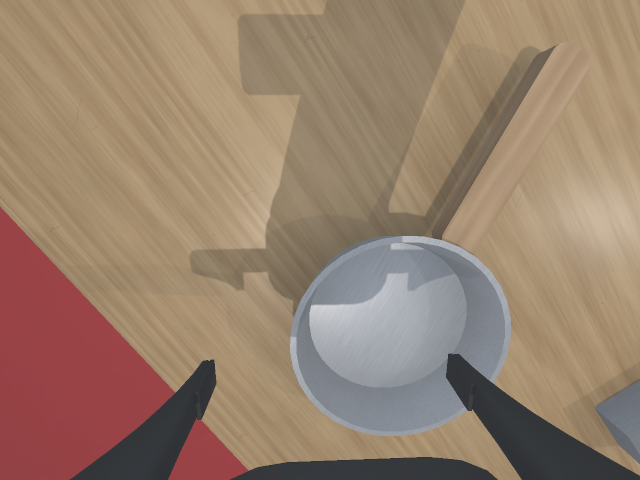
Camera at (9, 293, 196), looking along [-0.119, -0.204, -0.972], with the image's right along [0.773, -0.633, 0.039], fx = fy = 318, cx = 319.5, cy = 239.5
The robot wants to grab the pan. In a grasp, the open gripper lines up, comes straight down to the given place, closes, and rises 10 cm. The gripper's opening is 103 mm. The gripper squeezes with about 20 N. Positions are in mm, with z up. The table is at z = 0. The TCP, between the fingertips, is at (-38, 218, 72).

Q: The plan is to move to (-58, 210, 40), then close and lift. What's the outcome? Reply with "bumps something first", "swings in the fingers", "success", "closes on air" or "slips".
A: closes on air

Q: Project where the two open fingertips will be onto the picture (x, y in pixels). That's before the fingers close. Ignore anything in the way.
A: (215, 363) and (400, 358)
